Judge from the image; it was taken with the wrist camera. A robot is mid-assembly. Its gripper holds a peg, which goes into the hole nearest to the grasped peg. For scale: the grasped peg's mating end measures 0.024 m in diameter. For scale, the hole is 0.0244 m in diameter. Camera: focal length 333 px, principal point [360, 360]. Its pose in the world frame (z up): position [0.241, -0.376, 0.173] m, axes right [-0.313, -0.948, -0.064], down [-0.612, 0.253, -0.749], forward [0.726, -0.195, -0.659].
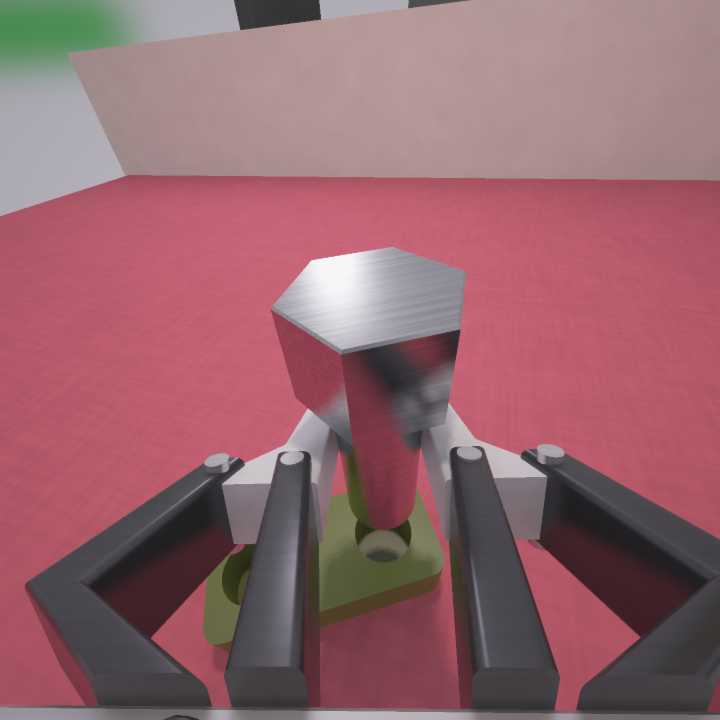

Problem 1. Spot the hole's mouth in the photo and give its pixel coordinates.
[382, 531]
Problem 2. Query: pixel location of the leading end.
[381, 496]
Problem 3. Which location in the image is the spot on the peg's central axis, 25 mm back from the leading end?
[380, 458]
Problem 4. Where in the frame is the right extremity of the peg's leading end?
[411, 496]
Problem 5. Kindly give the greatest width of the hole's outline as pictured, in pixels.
59
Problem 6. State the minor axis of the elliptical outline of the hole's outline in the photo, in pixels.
56
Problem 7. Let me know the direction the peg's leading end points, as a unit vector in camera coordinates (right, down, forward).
[0.06, 0.75, 0.66]
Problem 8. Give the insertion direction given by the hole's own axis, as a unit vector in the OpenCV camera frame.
[0.06, 0.75, 0.66]
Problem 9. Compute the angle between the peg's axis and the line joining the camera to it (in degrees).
26
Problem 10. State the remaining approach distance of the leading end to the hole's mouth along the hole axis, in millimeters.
34 mm
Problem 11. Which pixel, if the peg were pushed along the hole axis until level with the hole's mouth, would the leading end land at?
[383, 534]
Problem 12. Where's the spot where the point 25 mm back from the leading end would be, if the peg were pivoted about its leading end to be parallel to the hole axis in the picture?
[380, 458]
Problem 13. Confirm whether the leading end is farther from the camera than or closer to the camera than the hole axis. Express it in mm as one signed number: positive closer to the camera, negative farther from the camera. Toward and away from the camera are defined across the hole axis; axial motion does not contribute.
1
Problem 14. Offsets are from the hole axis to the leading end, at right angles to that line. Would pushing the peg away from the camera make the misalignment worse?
No
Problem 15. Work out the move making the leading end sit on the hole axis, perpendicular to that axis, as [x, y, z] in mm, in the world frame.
[1.3, -0.3, 0.0]
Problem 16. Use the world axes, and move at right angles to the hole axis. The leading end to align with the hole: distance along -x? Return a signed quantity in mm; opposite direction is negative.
-1
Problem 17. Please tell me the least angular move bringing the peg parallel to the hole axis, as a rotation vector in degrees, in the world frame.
[0, 0, 0]
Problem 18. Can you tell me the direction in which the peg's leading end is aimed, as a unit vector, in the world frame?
[0.00, 0.00, -1.00]
